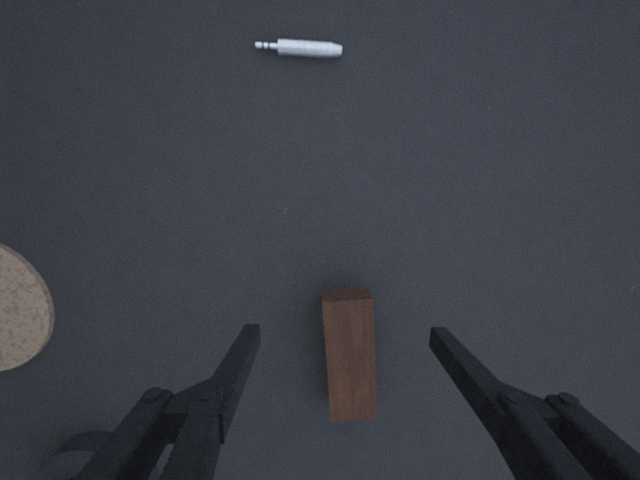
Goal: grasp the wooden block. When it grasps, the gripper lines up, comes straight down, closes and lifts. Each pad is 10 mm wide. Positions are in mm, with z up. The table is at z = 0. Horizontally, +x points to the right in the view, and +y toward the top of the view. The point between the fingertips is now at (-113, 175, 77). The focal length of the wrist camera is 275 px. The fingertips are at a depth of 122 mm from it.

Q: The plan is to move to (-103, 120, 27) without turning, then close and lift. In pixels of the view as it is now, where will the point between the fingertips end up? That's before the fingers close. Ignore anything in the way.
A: (351, 370)

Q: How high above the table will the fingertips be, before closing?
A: 27 mm

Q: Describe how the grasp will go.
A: The fingers miss it, and close on air.
